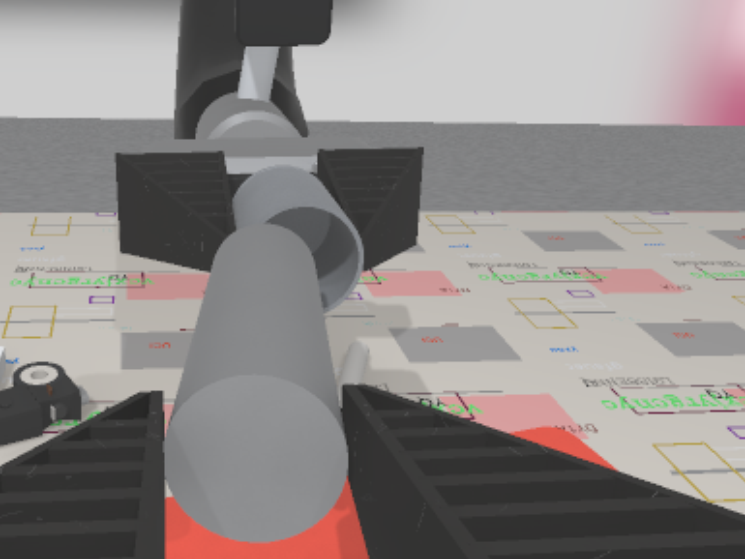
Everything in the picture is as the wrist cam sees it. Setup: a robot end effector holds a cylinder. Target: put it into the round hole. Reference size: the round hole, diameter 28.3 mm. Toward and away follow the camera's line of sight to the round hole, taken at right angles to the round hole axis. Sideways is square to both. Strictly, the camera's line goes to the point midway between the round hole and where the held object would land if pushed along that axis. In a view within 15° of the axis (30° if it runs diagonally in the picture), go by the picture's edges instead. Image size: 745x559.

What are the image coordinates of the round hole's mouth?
(302, 261)

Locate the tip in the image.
(263, 273)

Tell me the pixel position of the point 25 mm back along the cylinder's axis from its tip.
(262, 306)

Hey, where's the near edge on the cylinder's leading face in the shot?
(245, 226)

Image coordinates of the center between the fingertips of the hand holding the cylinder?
(253, 419)

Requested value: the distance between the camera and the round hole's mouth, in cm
20.5 cm

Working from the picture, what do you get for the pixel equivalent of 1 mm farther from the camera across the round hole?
3.7

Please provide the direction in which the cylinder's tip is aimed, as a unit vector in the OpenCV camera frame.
[0.07, -0.26, 0.96]

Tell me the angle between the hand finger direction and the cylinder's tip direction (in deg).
8

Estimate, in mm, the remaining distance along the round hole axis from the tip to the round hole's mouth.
2 mm

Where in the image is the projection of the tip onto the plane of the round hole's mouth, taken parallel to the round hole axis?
(262, 271)

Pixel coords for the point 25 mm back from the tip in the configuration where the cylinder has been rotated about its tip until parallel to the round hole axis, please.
(276, 312)

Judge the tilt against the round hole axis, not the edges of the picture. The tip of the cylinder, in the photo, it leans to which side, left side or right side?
right

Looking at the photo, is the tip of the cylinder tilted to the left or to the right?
To the right.

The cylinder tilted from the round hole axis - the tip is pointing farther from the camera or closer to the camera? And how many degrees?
6° farther

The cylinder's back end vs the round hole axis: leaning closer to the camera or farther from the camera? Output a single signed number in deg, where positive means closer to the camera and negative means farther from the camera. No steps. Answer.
6
